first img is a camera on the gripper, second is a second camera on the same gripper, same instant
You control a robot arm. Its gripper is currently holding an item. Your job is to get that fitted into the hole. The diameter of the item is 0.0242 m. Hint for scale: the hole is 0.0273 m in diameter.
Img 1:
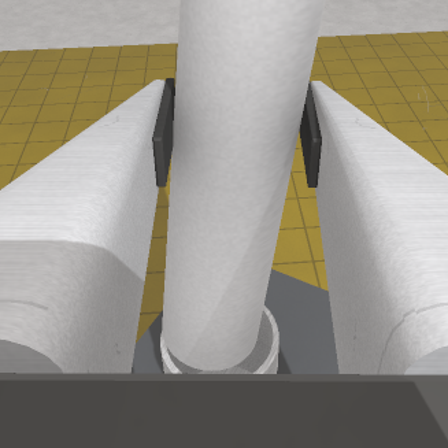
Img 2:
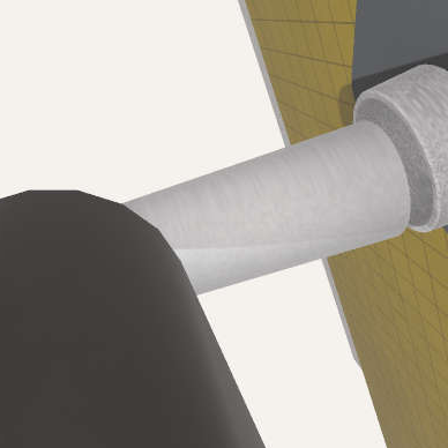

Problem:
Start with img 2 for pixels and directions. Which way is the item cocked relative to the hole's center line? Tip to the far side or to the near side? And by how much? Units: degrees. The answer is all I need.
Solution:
far side, 4 deg
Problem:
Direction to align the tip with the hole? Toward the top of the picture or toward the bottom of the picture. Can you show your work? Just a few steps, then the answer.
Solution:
Tip at (376, 179), hole at (390, 163)
Gap along the axis ≈ 3.1 mm
Pushed straight in, it lands at (392, 173)
Its miss has a component of 9.4 px toward the bottom of the picture
Scale that way ≈ 5.03 px/mm
Offset = 9.4 / 5.03 = 1.9 mm
=> up
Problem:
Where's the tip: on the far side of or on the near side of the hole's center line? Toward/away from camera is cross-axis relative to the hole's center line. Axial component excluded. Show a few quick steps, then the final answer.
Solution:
Img 2: tip at (376, 179), hole at (390, 163)
Img 1: tip at (210, 326), hole at (219, 334)
Let g be the gap along the axis, d the offset away from img 2's camera, and s the offset downward in img 2
s ≈ 1.9 mm
In img 2 it looks 3.3 mm out along the axis: 0.94 g + 0.34 d = 3.3
In img 1 it looks 2.0 mm out along the axis: 0.59 g + 0.71 d - 0.38 s = 2.0
Solving: g = 3.0 mm, d = 1.3 mm
=> far side
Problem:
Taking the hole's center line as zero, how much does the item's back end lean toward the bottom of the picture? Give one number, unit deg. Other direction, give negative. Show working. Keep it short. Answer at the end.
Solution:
Tip at (376, 179)
30 mm back along its center line: (228, 226)
If it were straight, that would be at (233, 240)
The difference has a component of 14.3 px toward the top of the picture
At about 4.64 px/mm, that's 14.3 / 4.64 = 3.1 mm
Its back end leans asin(3.1 / 30) = 6° that way, so its tip points toward the bottom of the picture
=> -6
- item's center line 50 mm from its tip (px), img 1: (230, 171)
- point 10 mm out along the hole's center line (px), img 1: (218, 308)
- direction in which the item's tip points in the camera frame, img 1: [-0.11, 0.83, 0.54]
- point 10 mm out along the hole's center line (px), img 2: (339, 185)
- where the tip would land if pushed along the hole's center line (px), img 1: (211, 334)
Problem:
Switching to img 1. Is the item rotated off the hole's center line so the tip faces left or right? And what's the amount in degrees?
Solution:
left, 7 deg
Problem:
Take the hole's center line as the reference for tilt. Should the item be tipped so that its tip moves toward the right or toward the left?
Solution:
Its tip should move toward the right.
